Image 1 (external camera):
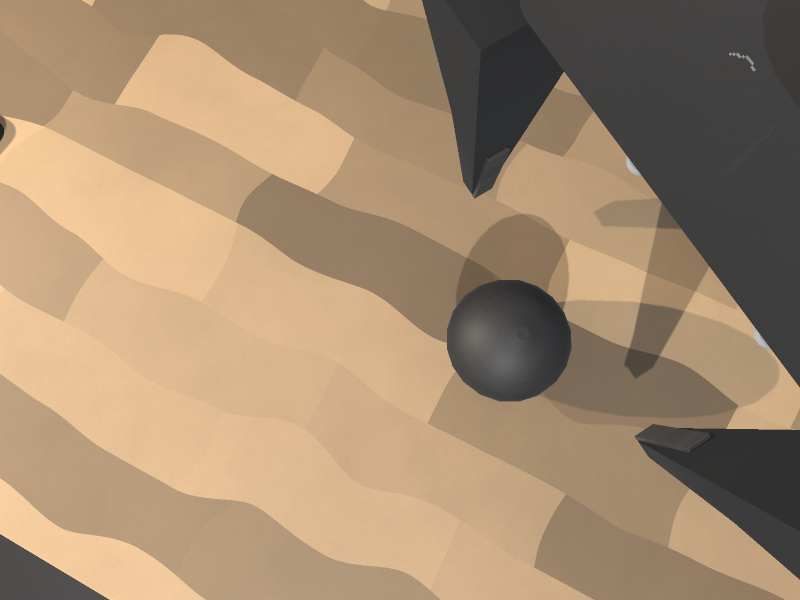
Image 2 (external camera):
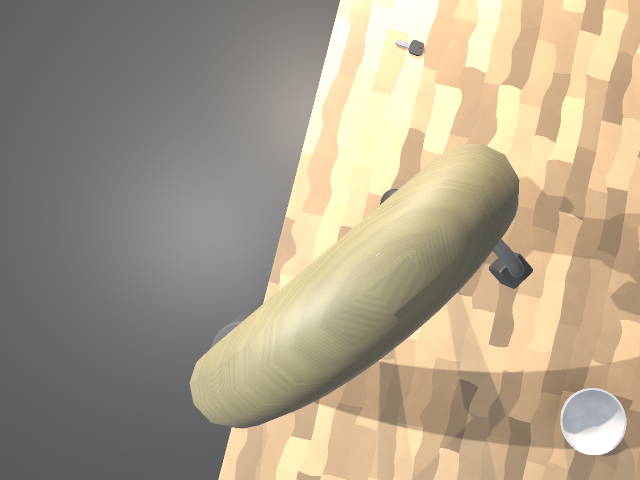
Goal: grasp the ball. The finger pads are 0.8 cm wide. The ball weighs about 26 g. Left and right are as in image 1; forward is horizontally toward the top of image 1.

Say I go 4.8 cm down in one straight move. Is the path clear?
No.
